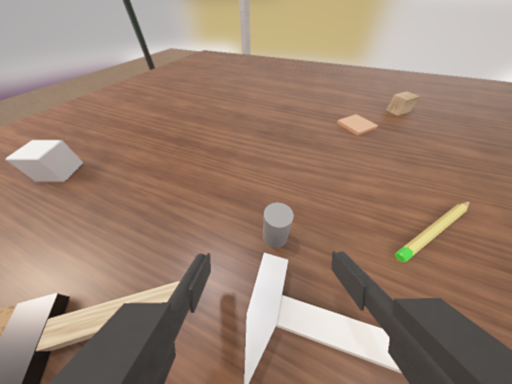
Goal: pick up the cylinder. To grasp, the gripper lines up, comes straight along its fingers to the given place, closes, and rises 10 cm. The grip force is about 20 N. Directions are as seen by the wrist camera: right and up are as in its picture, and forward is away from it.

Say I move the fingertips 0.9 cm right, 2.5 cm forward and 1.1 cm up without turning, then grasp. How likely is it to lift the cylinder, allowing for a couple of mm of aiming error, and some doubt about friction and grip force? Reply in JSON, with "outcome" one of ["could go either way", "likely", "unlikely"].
{"outcome": "unlikely"}

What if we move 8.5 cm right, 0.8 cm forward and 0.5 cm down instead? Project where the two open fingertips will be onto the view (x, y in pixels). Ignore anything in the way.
(330, 264) and (443, 263)

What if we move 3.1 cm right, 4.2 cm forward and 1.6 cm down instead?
(256, 261) and (346, 259)

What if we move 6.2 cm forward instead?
(226, 238) and (305, 236)

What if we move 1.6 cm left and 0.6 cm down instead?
(187, 270) and (308, 269)
